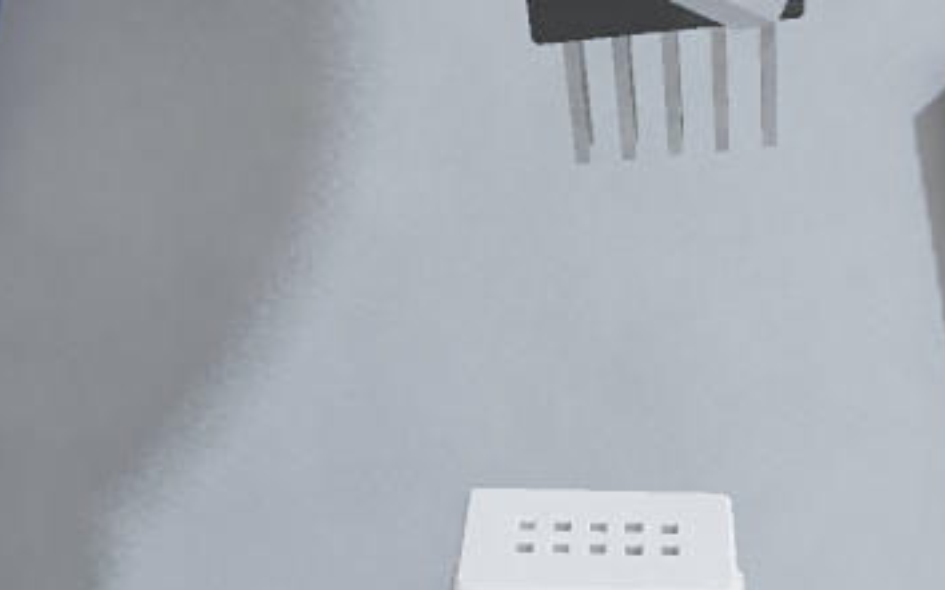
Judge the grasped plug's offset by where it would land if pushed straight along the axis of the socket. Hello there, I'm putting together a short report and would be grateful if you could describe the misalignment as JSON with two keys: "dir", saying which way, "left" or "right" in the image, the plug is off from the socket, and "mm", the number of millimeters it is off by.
{"dir": "right", "mm": 4.1}
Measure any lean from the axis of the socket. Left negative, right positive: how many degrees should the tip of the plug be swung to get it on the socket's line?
-6.9°
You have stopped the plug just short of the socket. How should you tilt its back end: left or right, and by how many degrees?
Right, 6.9°
